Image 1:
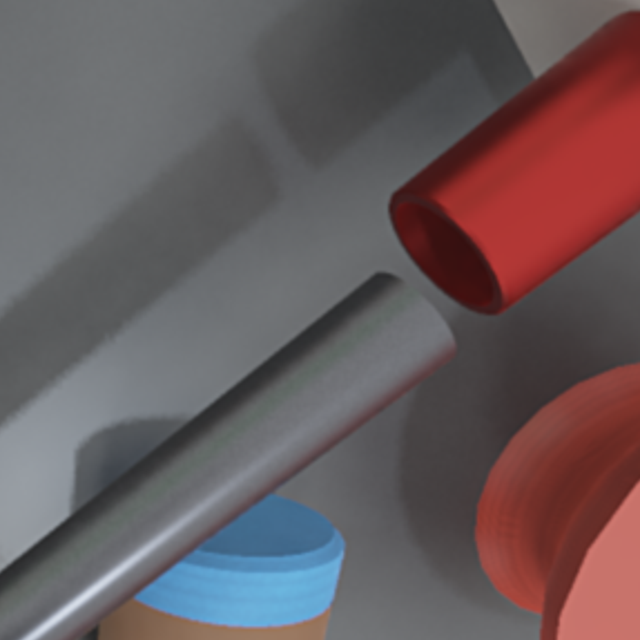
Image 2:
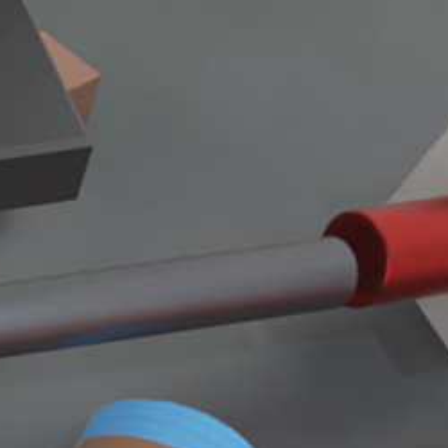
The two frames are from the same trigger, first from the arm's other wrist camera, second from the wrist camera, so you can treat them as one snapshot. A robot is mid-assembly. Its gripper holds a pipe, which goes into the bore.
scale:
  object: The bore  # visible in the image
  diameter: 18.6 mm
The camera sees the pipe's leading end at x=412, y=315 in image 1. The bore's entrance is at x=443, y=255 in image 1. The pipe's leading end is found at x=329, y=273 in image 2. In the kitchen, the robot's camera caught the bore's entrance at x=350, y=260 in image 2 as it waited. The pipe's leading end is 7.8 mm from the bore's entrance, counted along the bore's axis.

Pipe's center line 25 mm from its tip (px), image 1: x=263, y=431
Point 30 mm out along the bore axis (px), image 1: x=259, y=396
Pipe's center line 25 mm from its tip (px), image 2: x=223, y=288
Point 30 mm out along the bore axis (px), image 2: x=224, y=280
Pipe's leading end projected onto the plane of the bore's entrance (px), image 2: x=362, y=268
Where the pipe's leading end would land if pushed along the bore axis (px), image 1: x=463, y=277
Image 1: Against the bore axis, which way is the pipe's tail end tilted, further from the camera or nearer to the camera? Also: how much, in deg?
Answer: 1° nearer
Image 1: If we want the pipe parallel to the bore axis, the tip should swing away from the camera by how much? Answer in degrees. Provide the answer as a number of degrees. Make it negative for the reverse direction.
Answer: -1
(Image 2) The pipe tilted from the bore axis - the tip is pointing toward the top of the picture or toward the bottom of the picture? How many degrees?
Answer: 1° down
